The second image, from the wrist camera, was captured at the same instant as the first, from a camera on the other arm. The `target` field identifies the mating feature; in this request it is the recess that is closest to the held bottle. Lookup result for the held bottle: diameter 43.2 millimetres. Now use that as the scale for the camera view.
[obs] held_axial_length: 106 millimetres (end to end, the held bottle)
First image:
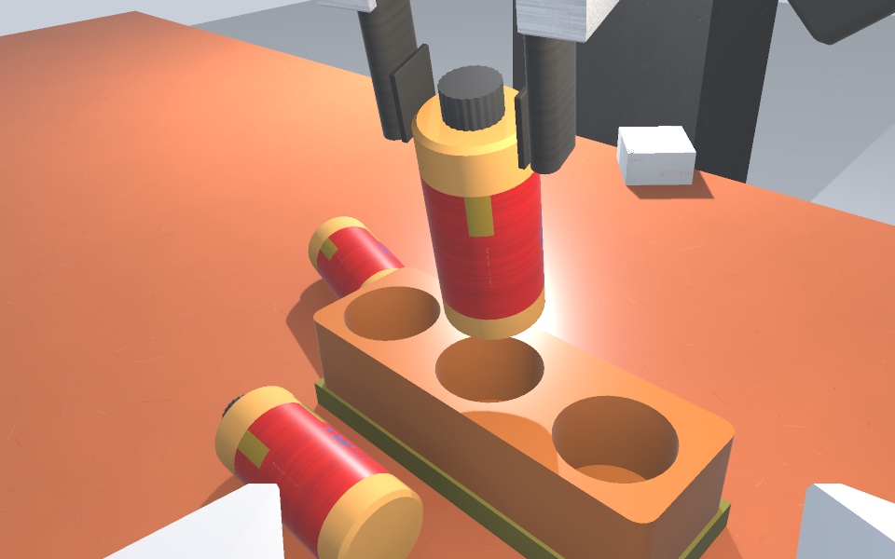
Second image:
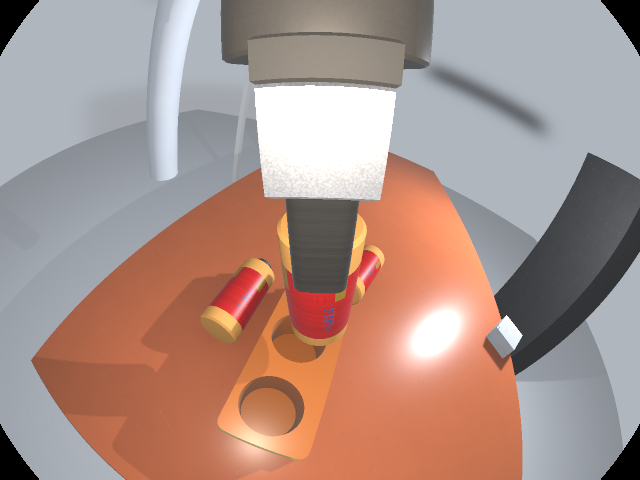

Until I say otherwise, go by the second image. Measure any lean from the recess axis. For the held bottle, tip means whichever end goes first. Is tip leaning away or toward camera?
away
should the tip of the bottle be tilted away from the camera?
no
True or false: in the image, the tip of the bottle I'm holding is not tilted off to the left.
True
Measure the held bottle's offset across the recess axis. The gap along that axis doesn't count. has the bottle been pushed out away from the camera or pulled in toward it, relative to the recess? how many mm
pushed out away from the camera, 5.8 mm
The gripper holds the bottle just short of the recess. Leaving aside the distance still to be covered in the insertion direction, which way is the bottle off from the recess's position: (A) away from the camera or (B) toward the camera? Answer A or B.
A
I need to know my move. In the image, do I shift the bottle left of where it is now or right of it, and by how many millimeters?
Left of it, 9.3 mm
